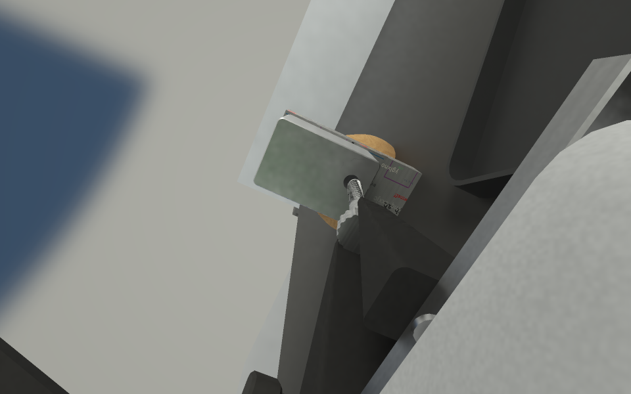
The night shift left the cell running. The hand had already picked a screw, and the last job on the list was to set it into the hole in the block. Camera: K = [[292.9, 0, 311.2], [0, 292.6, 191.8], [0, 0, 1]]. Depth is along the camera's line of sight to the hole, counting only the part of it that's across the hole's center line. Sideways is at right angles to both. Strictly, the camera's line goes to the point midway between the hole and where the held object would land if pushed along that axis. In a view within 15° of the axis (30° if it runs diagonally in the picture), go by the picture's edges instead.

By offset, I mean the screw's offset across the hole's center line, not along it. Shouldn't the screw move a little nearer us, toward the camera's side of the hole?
Yes
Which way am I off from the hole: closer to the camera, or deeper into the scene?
Deeper into the scene.
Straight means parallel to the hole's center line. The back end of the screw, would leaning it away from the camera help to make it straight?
No
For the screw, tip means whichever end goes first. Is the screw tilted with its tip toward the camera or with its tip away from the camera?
It's tilted 5.4° with its tip toward the camera.
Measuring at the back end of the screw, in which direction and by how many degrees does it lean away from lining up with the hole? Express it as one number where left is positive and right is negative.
+5.9°
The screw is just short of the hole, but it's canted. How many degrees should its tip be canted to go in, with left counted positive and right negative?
+5.9°
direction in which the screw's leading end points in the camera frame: [0.09, -0.42, 0.90]
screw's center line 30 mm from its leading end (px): x=357, y=210
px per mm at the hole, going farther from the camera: 1.7
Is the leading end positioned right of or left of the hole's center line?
right
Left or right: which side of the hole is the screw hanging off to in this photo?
right
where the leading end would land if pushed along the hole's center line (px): x=354, y=184
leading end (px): x=354, y=185
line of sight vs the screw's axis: 23.4 degrees
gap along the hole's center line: 2.2 mm
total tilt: 8.0 degrees
